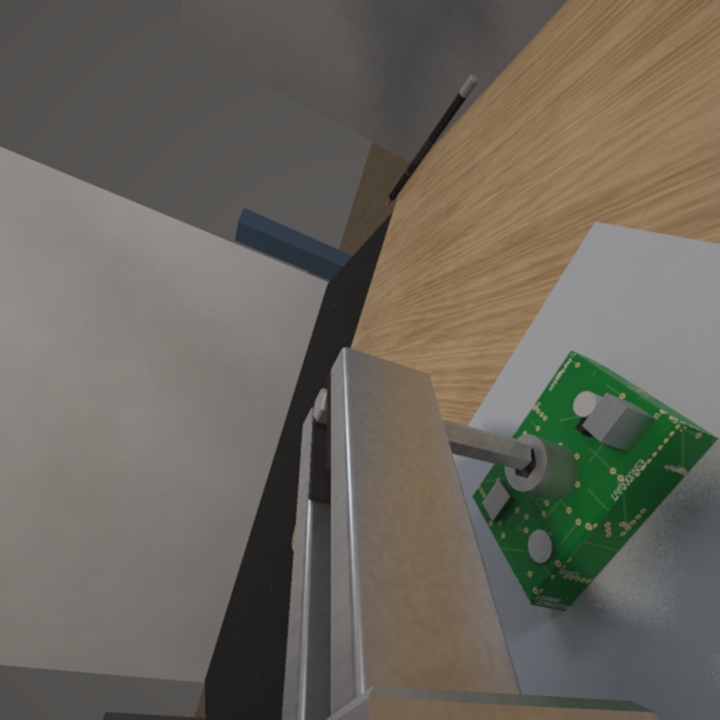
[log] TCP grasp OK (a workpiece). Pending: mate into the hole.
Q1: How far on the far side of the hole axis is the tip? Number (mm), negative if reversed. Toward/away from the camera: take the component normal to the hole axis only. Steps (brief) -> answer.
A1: Tip at [522, 455], hole at [524, 462]
Gap along the axis ≈ 1.4 mm
Pushed straight in, it lands at [527, 456]
Its miss has a component of 1.0 px towards the camera
Scale that way ≈ 2.98 px/mm
Offset = 1.0 / 2.98 = 0.3 mm
=> -0.3

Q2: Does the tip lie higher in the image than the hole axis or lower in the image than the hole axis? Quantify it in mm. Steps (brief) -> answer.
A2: Tip at [522, 455], hole at [524, 462]
Gap along the axis ≈ 1.4 mm
Pushed straight in, it lands at [527, 456]
Its miss has a component of 6.2 px up in the image
Scale that way ≈ 4.13 px/mm
Offset = 6.2 / 4.13 = 1.5 mm
=> higher, 1.5 mm

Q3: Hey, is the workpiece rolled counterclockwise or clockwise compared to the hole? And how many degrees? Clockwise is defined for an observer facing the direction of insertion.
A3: clockwise, 14 degrees

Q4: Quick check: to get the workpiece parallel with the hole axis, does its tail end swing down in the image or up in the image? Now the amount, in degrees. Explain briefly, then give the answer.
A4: Tip at [522, 455]
50 mm back along its center line: [330, 407]
If it were straight, that would be at [333, 393]
The difference has a component of 14.0 px down in the image
At about 4.9 px/mm, that's 14.0 / 4.9 = 2.9 mm
Its tail end leans asin(2.9 / 50) = 3° that way, so its tip points up in the image
=> up, 3 degrees

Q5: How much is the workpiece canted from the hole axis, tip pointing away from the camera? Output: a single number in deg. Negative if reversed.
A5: 1

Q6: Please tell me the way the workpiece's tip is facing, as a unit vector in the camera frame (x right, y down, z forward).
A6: [0.91, 0.27, 0.32]
